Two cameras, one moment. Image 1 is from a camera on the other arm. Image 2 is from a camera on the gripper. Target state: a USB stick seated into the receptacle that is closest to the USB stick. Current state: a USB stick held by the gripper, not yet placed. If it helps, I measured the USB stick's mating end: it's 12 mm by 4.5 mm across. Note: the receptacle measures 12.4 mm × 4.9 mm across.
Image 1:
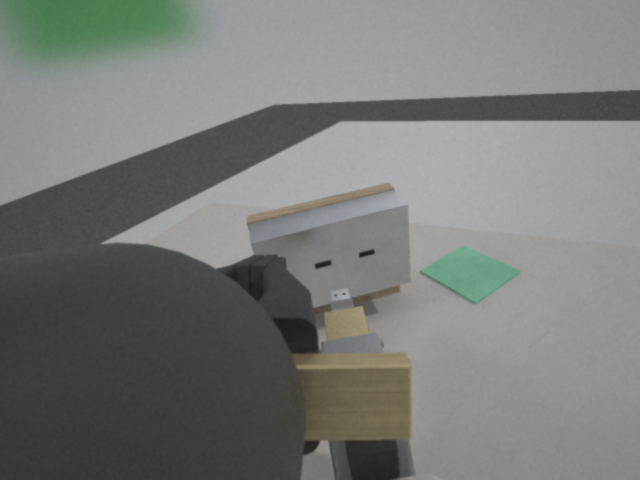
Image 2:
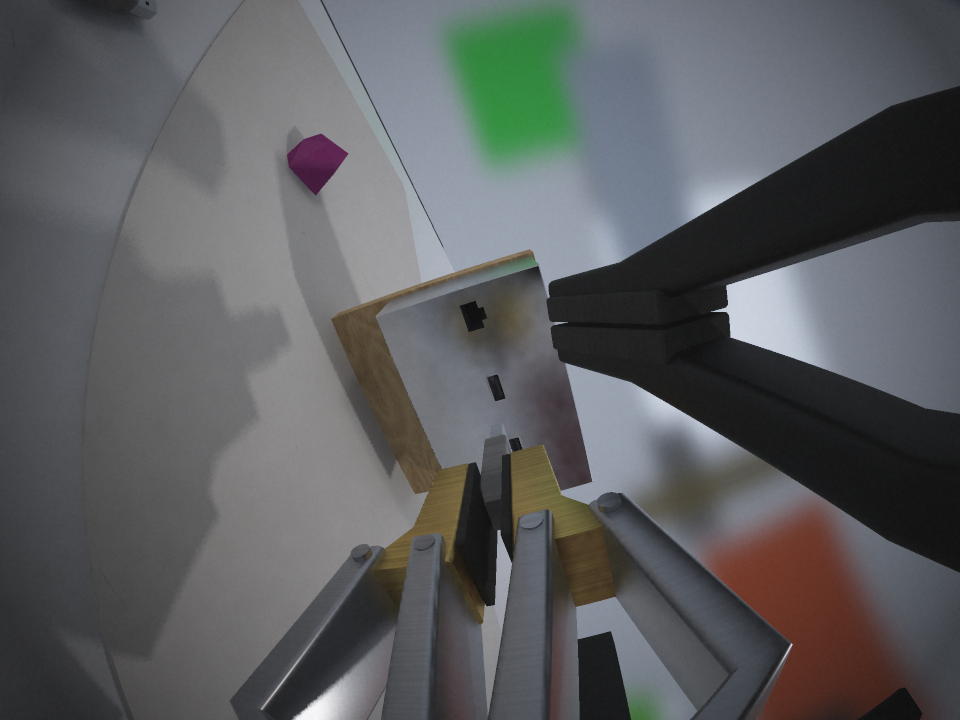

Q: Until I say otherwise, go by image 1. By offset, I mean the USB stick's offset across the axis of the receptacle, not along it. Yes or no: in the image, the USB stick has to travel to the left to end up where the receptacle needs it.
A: Yes

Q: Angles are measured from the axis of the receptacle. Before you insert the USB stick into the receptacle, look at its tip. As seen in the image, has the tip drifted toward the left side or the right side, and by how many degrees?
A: The right side, 8 degrees

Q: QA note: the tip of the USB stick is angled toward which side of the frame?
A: Right

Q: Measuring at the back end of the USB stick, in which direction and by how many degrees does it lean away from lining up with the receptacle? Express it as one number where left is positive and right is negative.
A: +8°
